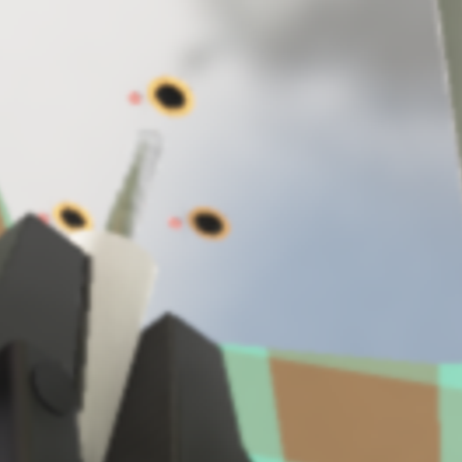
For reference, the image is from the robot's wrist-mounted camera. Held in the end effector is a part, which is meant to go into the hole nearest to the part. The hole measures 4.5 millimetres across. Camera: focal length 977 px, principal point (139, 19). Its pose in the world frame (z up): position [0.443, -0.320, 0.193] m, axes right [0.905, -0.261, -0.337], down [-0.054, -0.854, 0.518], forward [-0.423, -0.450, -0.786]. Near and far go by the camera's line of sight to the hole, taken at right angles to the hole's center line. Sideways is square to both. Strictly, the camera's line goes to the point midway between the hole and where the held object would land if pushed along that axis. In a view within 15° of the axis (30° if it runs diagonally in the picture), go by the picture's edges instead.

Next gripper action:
Swing the part's back end 8° left and 9° towards the camera, pivoting on its tip. Then slide it straight in.

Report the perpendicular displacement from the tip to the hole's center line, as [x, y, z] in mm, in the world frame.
[-0.2, 0.0, 0.0]

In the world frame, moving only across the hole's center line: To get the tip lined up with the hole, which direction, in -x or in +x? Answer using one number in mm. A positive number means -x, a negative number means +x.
0.2

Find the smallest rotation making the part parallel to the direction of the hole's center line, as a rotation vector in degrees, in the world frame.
[-12, -1, 0]

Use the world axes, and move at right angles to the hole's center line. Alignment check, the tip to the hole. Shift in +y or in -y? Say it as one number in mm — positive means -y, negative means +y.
0.0

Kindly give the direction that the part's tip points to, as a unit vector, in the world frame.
[-0.02, 0.21, -0.98]
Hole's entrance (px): (170, 96)
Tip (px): (151, 135)
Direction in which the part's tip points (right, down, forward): [0.26, -0.68, 0.68]
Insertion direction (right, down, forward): [0.34, -0.52, 0.79]
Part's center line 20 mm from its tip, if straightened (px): (90, 248)
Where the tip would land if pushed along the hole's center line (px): (172, 97)
